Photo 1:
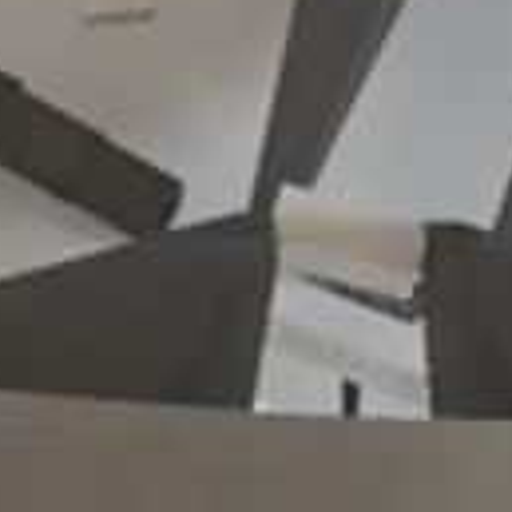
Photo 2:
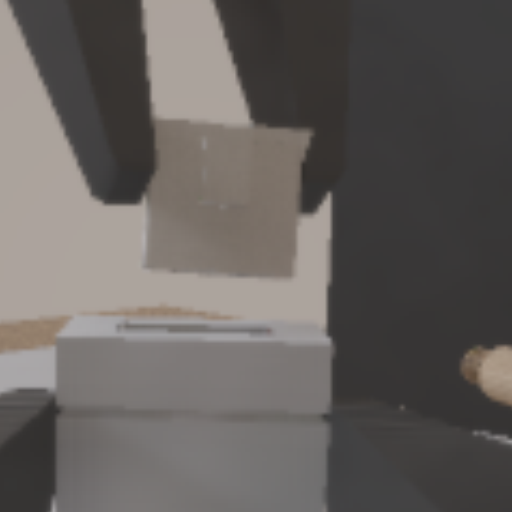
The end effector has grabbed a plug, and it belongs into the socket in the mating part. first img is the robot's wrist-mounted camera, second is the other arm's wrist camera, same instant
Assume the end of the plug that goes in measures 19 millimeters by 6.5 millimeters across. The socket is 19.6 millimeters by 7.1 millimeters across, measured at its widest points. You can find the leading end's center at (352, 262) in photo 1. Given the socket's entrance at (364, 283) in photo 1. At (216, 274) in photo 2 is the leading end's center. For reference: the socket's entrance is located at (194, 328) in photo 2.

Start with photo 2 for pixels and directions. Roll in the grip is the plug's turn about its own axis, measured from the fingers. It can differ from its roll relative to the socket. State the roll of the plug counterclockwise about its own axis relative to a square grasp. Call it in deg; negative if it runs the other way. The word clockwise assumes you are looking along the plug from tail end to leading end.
-15
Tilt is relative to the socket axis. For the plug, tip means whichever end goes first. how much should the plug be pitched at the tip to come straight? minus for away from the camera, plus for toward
-6°
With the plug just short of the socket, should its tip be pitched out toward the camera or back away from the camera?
Back away from the camera
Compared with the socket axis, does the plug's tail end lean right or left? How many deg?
2° right
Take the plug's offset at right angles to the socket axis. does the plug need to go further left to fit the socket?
yes
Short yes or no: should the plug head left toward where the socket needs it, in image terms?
Yes
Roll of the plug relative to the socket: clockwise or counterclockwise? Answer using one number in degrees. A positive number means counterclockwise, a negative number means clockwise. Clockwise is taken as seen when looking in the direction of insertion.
4
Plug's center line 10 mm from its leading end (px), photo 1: (350, 246)
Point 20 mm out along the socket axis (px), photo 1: (373, 240)
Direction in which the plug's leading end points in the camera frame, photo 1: [0.03, 0.35, 0.94]
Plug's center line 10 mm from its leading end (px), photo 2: (221, 196)
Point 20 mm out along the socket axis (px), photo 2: (199, 171)
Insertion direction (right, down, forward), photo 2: [-0.03, 0.99, 0.12]
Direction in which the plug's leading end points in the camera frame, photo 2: [-0.07, 1.00, 0.01]
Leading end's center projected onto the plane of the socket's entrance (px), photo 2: (214, 329)
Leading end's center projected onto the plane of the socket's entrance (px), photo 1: (349, 276)
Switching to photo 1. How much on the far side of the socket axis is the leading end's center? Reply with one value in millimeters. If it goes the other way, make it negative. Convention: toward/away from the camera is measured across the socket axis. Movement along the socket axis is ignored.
0.6
